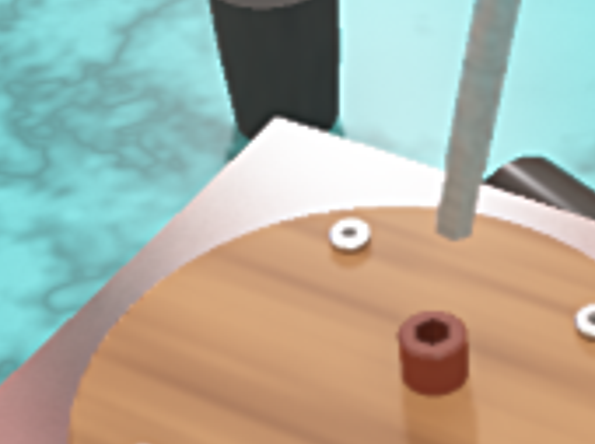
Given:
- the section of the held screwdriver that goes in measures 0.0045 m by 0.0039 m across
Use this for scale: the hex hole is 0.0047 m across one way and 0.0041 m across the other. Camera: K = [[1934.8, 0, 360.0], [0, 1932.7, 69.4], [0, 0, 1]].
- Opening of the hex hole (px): (432, 331)
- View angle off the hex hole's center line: 47°
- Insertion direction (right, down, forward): [0.07, 0.82, 0.57]
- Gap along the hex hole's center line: 19.0 mm
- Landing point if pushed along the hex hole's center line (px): (460, 357)
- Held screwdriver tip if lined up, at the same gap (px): (423, 204)
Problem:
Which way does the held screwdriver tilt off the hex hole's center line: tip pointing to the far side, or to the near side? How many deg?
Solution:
7° to the far side
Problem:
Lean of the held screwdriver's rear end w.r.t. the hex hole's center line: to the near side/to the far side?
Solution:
Near side
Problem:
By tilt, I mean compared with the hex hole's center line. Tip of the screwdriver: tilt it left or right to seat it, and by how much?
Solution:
Right by 10°
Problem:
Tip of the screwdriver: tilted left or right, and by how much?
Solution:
Left by 10°
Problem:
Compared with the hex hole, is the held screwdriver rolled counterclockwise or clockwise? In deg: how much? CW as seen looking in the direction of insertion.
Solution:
Can't tell exactly from this view: somewhere between 16° clockwise and 14° counterclockwise. I'd look again from closer, or from another side.
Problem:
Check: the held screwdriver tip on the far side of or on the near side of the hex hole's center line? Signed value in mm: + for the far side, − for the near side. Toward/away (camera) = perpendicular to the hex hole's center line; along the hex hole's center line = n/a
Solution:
-4.5
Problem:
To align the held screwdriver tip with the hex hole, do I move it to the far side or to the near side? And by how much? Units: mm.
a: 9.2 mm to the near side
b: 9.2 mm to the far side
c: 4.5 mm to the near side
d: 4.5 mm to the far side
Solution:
d
